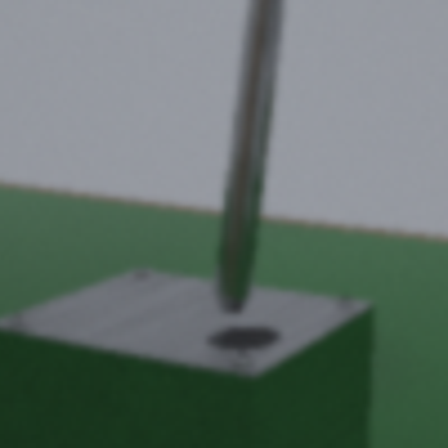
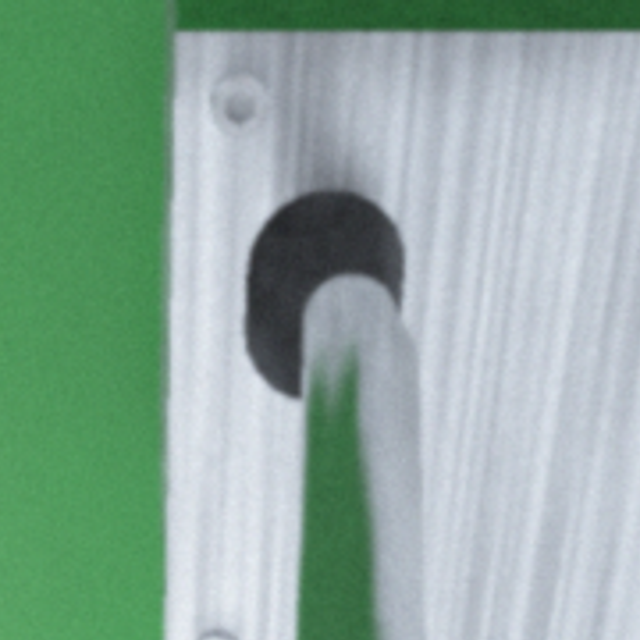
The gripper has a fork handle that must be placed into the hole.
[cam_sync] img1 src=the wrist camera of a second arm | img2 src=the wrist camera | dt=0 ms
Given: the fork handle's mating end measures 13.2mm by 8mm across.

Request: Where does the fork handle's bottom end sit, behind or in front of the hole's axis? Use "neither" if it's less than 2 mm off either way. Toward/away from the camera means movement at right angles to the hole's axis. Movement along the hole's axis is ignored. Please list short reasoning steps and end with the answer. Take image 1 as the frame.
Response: Image 1: leading end at (230, 310), hole at (244, 338)
Image 2: leading end at (362, 317), hole at (323, 299)
Let g be the gap along the axis, d the offset away from image 1's camera, and s the offset to the right in image 1
s ≈ -3.3 mm
In image 1 it looks 6.0 mm out along the axis: 0.96 g + 0.28 d = 6.0
In image 2 it looks 2.1 mm out along the axis: 0.43 g + 0.87 d + 0.25 s = 2.1
Solving: g = 6.2 mm, d = 0.3 mm
=> neither
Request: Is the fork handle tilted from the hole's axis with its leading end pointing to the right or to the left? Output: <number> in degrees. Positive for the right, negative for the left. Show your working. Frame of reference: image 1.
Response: Leading end at (230, 310)
50 mm back along its center line: (256, 82)
If it were straight, that would be at (233, 81)
The difference has a component of 23.3 px to the right
At about 4.68 px/mm, that's 23.3 / 4.68 = 5.0 mm
Its tail end leans asin(5.0 / 50) = 6° that way, so its leading end points to the left
=> -6
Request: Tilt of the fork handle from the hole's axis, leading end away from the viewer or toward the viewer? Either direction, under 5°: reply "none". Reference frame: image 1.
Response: none
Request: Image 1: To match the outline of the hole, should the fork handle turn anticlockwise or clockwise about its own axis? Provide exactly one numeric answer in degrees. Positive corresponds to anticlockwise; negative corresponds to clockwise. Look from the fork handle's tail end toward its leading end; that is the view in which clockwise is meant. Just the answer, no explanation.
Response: -30
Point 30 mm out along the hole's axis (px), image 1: (246, 204)
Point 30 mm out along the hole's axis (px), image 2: (345, 467)
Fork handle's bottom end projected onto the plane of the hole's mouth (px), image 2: (357, 285)
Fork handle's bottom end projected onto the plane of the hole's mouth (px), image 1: (229, 337)
